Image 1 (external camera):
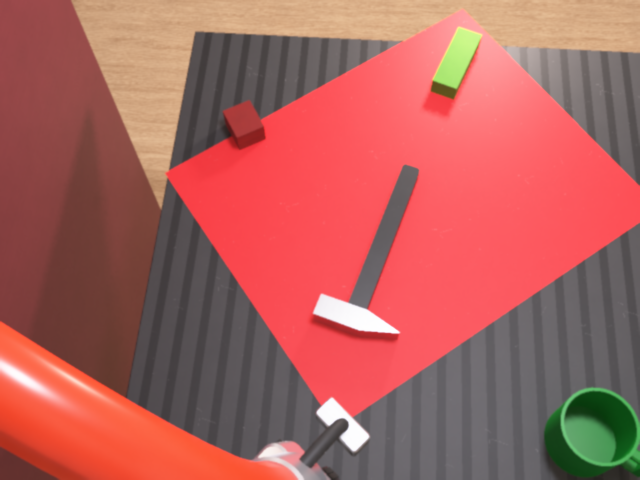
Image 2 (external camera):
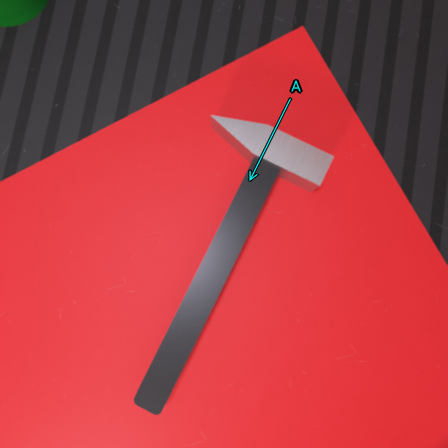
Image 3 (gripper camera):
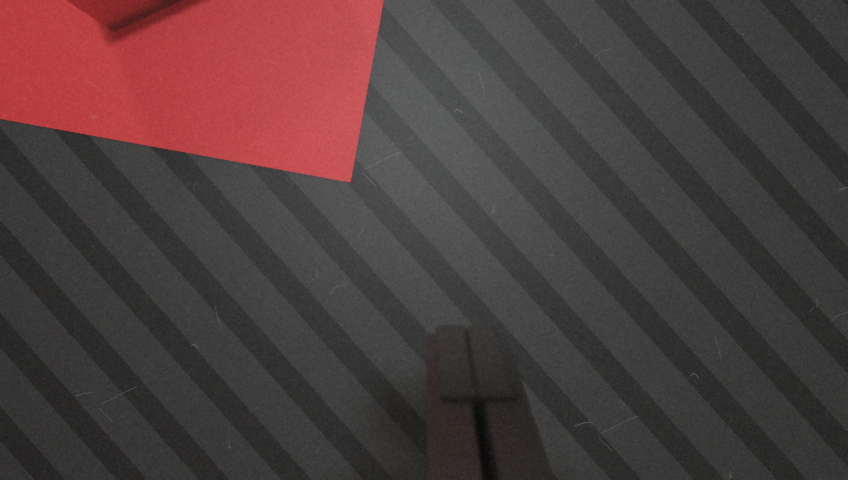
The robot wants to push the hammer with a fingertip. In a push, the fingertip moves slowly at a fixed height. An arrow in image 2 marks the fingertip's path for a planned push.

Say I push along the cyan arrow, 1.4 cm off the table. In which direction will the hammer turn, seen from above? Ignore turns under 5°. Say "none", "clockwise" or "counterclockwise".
counterclockwise
